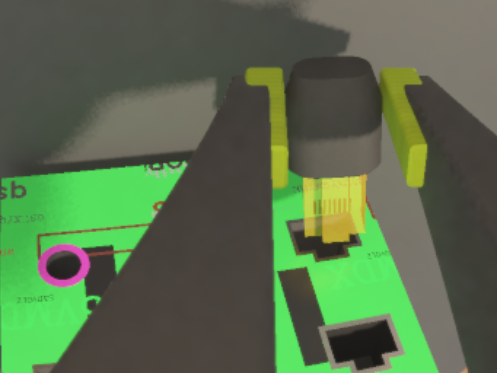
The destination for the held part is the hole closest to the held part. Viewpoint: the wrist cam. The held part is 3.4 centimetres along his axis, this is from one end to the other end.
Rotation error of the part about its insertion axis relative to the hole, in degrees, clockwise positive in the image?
+13

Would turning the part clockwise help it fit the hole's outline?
No.

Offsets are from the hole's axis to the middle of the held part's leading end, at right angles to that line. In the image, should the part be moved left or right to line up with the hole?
Left

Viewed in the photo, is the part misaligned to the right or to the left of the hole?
Right

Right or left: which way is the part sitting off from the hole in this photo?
right

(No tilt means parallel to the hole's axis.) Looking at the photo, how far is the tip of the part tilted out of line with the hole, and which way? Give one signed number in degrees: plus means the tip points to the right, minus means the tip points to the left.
11°

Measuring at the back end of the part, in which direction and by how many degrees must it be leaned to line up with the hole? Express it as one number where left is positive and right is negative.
-11°

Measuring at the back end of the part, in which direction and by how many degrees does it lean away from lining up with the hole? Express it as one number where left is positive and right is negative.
+11°

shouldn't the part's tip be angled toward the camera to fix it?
no

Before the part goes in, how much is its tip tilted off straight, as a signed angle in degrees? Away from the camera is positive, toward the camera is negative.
-12°

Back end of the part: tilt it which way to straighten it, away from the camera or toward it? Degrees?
Toward the camera, 12°
